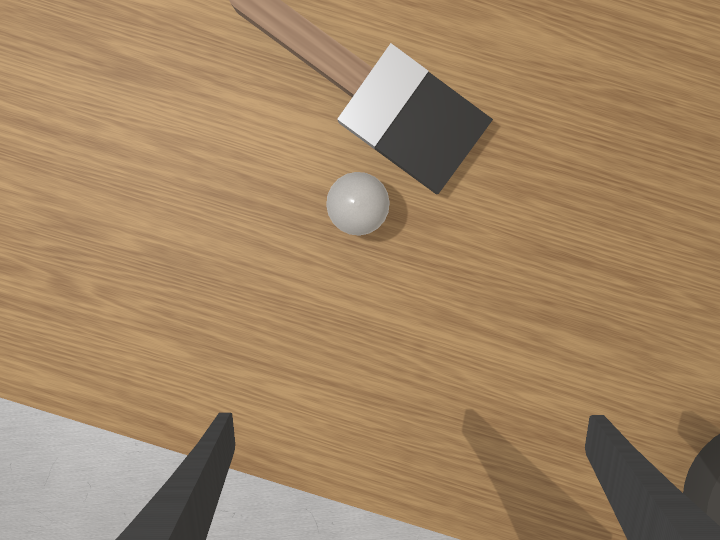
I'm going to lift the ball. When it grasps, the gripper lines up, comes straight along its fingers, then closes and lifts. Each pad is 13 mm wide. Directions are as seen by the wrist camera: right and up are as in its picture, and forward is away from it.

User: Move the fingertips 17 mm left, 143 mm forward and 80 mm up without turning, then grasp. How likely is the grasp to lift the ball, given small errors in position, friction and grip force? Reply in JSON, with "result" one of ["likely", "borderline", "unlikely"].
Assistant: {"result": "borderline"}
